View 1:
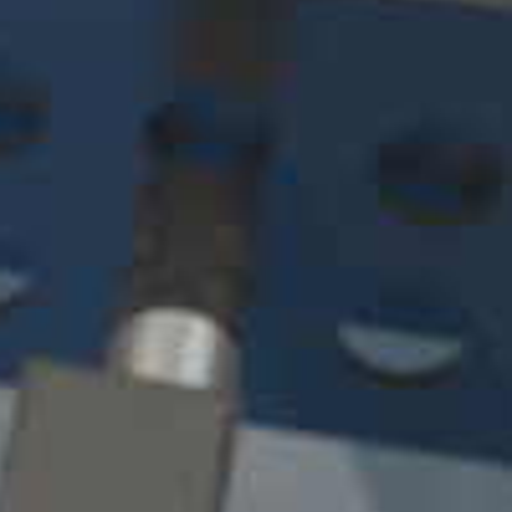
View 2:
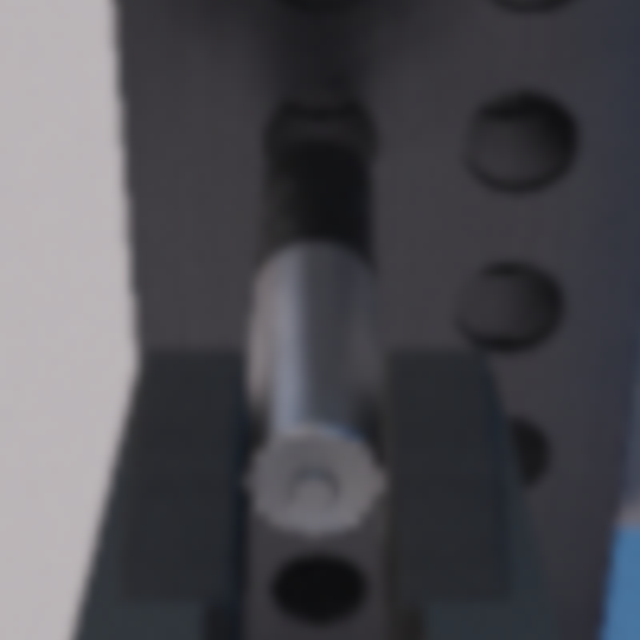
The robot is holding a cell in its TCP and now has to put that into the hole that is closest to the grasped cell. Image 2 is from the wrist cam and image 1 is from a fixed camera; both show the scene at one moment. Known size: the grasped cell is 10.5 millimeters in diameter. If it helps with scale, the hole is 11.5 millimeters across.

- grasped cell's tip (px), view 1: (200, 205)
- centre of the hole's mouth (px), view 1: (209, 142)
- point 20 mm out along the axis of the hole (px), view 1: (179, 307)
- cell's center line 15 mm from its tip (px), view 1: (178, 329)
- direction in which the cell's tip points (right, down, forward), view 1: [0.18, -0.79, 0.59]
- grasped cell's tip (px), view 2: (317, 183)
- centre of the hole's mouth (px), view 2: (320, 143)
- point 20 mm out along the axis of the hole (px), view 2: (321, 255)
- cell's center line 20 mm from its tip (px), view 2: (316, 304)
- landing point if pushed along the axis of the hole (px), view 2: (317, 141)
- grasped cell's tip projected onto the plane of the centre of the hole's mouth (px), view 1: (212, 140)

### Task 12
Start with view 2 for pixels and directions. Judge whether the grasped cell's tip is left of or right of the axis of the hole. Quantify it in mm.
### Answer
0.3 mm left
